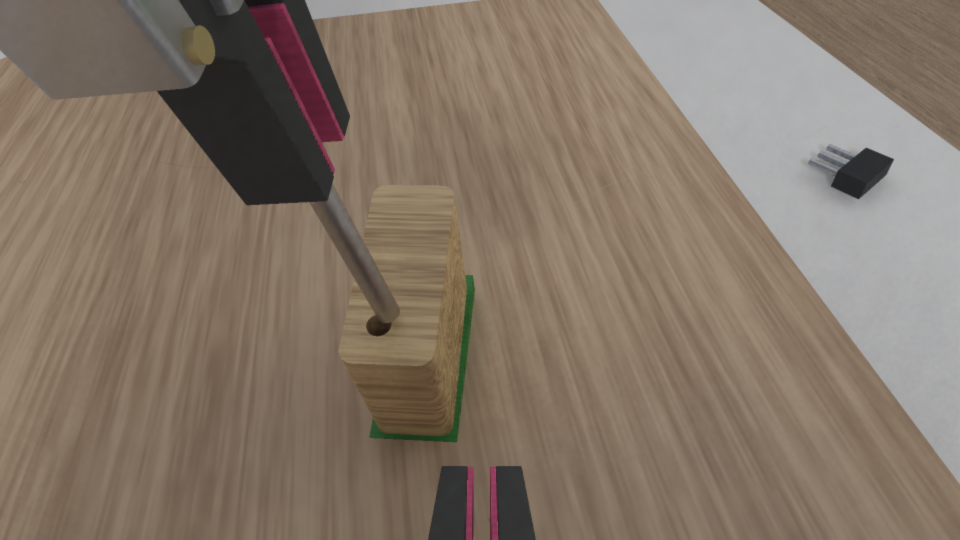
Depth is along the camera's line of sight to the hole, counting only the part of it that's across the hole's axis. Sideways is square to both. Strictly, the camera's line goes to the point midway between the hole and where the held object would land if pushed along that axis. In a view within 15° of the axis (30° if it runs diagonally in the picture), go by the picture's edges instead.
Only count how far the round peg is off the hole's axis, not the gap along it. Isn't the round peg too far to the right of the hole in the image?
Yes
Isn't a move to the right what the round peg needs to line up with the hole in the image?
No
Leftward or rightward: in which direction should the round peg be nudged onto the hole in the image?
Leftward
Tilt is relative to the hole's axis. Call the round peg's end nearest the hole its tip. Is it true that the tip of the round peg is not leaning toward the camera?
No
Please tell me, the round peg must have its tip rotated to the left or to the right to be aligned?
To the left.
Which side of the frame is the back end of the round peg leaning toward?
Left
